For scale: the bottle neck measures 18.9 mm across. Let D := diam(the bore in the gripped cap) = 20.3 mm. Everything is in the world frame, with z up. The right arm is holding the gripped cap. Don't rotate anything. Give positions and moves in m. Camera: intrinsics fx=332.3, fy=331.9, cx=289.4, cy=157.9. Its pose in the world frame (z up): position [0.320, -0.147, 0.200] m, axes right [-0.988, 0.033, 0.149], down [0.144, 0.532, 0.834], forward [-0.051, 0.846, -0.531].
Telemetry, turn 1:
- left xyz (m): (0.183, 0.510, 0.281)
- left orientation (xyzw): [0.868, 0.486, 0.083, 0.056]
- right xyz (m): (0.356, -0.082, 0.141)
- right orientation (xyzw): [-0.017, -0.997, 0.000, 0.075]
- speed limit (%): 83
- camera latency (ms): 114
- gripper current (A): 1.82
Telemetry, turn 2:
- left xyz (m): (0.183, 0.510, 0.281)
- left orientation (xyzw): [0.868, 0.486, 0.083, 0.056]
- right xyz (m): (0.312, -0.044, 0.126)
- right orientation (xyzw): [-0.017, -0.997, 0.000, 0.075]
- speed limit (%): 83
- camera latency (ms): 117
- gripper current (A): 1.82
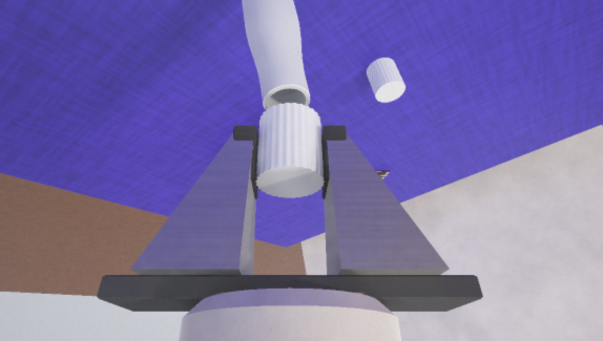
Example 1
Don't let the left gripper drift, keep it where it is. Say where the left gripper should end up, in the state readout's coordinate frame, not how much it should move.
(0.183, 0.510, 0.281)
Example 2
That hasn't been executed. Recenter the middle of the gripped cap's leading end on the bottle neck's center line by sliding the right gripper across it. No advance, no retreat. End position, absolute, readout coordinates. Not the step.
(0.312, -0.048, 0.126)
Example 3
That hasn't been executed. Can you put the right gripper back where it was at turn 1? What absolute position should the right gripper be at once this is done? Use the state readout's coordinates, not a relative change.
(0.356, -0.082, 0.141)
